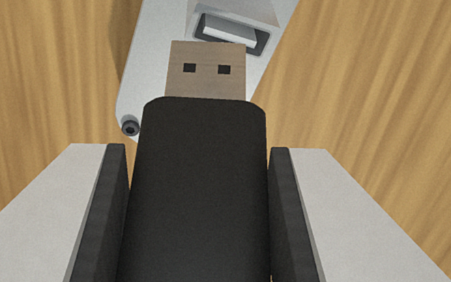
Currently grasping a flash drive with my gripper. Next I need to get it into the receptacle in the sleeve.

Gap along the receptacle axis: 5 mm
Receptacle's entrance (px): (232, 35)

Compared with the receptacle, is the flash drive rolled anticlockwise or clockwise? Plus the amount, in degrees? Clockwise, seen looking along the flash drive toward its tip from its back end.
Anticlockwise, 17°

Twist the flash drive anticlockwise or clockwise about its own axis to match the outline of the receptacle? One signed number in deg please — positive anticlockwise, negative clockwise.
-17
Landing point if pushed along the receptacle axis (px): (208, 37)

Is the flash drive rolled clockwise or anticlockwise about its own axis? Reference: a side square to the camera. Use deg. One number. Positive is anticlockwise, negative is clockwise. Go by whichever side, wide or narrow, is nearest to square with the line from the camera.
1
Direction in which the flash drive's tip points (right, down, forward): [0.07, -0.81, 0.58]
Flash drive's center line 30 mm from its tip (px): (196, 233)
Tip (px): (208, 49)

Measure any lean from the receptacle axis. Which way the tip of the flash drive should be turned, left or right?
It should be turned to the left.

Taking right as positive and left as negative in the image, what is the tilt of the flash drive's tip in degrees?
5°
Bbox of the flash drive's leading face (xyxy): [171, 38, 246, 60]
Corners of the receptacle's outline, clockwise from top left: (202, 11), (271, 33), (259, 57), (193, 37)

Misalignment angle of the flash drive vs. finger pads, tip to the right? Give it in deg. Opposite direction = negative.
3

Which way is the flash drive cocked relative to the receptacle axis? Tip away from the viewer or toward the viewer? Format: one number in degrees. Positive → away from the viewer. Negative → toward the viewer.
-20

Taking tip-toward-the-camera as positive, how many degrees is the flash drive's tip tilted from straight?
20 degrees
